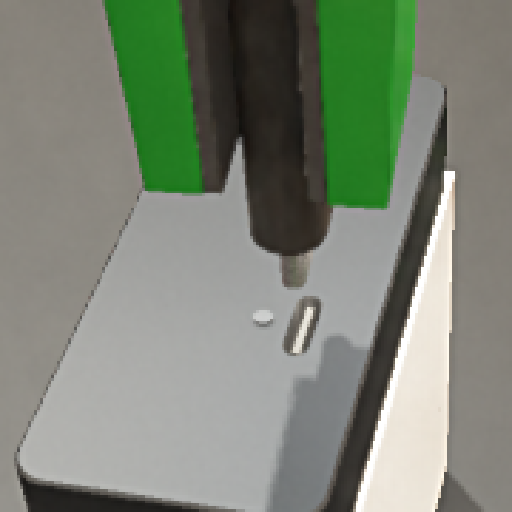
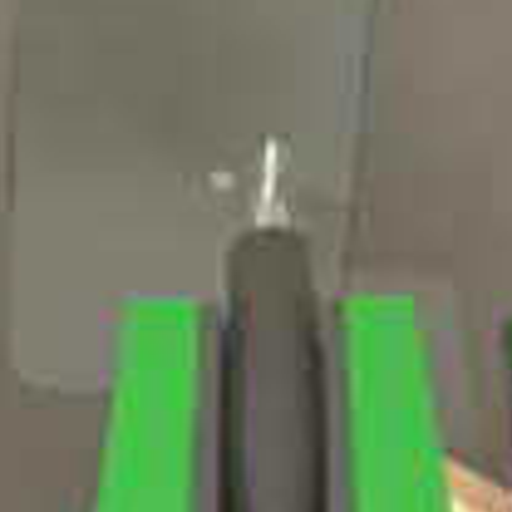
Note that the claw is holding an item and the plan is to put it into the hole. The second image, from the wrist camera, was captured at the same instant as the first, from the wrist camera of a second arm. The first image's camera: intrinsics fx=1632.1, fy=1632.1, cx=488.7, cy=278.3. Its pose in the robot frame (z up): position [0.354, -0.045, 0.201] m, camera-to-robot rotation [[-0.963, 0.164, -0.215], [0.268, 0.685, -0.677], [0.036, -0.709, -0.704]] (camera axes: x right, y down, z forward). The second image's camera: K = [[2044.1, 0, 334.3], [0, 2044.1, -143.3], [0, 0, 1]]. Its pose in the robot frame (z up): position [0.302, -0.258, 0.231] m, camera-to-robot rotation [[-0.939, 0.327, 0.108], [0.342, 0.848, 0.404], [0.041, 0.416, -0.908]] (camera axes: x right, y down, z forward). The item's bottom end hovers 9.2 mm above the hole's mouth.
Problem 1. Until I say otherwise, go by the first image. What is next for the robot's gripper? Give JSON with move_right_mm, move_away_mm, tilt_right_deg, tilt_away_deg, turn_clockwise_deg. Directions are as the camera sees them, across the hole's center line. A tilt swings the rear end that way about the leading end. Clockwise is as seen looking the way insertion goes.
{"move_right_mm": 0.0, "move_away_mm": 0.0, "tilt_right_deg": 0, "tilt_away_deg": 1, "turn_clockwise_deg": 5}
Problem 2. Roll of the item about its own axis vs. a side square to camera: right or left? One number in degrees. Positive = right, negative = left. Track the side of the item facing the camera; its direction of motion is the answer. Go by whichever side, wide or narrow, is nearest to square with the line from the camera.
-12
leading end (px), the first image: (299, 261)
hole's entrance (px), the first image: (302, 324)
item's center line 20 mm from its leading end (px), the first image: (287, 106)
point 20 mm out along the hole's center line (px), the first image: (293, 180)
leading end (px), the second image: (271, 239)
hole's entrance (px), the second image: (269, 179)
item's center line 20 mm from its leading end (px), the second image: (273, 395)
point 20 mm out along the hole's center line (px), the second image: (272, 318)
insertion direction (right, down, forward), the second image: [-0.04, -0.42, 0.91]
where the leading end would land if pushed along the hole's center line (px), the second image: (270, 179)
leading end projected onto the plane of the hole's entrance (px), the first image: (303, 324)
